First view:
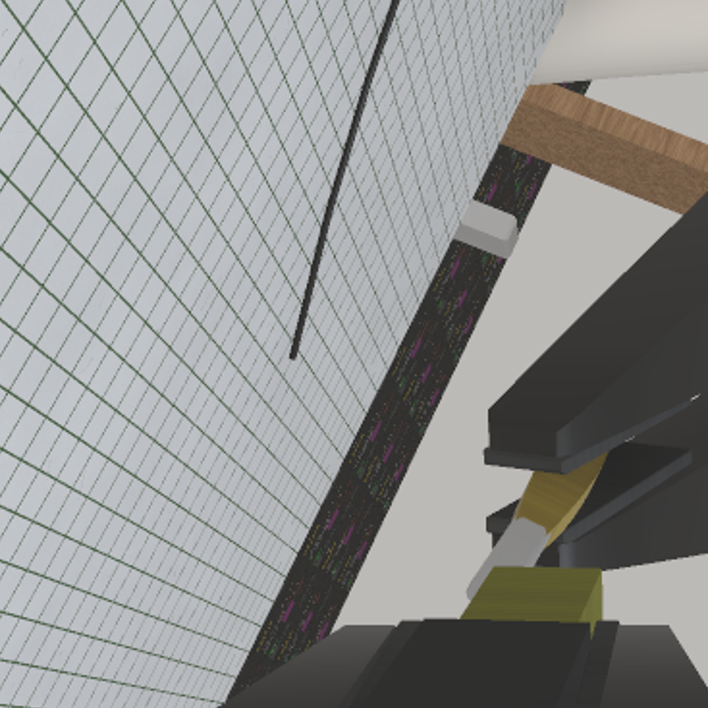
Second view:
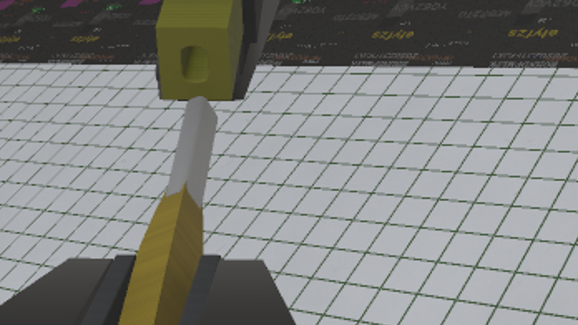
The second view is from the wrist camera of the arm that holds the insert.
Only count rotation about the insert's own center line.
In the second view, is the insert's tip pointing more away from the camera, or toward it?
Away
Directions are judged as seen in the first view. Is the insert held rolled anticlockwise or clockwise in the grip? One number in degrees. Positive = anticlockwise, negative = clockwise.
-26
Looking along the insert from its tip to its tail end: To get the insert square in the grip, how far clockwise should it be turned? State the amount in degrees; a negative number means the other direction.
-26
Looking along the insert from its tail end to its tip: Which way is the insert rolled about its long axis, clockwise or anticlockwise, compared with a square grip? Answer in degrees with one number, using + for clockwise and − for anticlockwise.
-26
